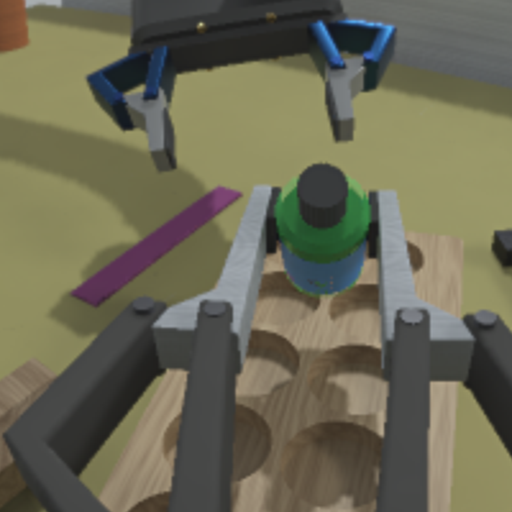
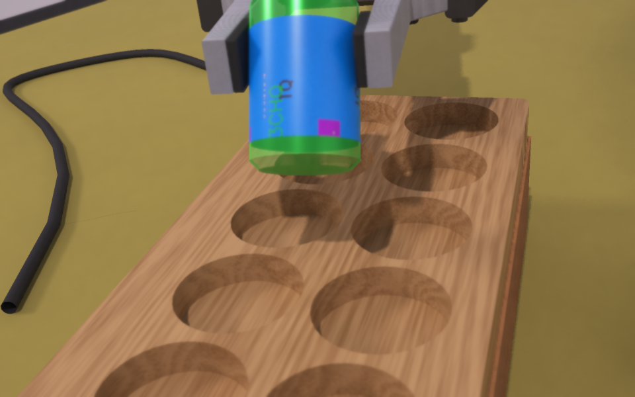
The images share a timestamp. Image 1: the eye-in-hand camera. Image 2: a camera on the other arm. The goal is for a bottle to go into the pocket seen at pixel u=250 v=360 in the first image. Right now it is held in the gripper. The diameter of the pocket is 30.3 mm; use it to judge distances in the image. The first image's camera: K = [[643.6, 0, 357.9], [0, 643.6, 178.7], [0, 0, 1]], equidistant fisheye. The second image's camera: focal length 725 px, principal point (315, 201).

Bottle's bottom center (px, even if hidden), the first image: (323, 262)
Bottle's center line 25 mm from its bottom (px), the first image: (323, 229)
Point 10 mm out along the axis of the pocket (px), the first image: (248, 336)
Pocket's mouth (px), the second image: (410, 226)
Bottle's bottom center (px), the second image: (305, 170)
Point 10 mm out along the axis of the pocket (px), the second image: (409, 191)
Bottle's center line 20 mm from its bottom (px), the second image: (304, 80)
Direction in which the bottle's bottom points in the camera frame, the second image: [0.01, 1.00, -0.07]
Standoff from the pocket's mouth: 0.0257 m
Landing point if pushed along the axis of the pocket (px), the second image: (316, 267)
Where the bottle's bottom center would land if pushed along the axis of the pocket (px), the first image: (322, 326)
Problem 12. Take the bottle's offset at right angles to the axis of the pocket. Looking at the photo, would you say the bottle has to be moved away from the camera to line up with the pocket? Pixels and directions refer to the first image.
No
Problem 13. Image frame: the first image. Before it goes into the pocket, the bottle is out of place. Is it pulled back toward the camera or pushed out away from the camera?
Pushed out
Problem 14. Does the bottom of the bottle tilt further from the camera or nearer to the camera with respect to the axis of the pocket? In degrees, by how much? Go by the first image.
34° further
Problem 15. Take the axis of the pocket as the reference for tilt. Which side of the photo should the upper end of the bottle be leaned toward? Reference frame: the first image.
The right.
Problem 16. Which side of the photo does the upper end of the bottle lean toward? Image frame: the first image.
The left.
